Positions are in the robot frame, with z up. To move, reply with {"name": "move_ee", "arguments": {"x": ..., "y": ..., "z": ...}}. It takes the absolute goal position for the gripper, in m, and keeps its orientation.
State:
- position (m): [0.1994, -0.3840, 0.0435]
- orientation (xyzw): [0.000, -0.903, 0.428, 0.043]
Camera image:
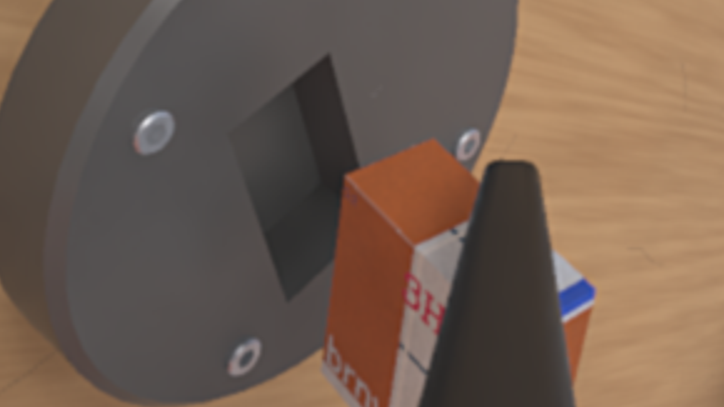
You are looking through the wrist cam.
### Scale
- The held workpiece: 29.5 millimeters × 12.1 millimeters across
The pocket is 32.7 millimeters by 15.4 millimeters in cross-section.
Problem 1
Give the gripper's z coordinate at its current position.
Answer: 0.0435
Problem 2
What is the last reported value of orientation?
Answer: [0.000, -0.903, 0.428, 0.043]
